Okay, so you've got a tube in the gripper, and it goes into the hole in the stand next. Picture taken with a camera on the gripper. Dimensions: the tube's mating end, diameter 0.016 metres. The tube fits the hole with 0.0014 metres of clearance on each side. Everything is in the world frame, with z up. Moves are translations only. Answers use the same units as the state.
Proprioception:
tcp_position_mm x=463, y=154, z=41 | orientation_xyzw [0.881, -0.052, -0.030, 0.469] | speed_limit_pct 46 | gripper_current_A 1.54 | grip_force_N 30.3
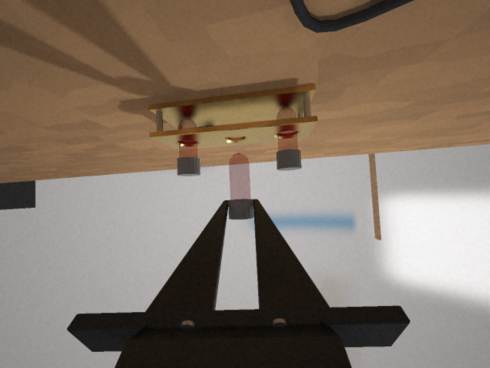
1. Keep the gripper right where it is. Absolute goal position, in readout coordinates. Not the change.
x=463, y=154, z=41
